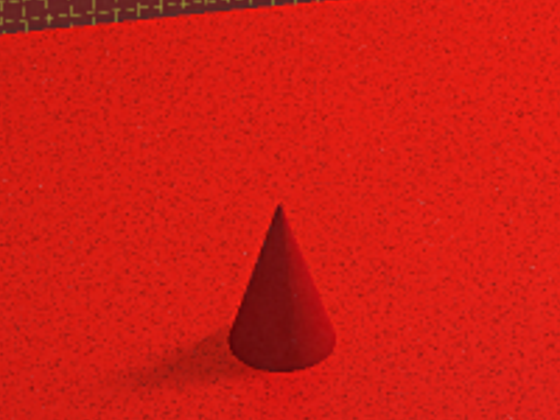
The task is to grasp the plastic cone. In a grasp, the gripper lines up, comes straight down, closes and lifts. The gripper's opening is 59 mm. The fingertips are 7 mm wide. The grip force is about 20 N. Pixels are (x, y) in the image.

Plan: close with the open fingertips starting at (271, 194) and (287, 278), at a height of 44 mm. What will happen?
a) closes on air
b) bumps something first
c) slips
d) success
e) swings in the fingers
d
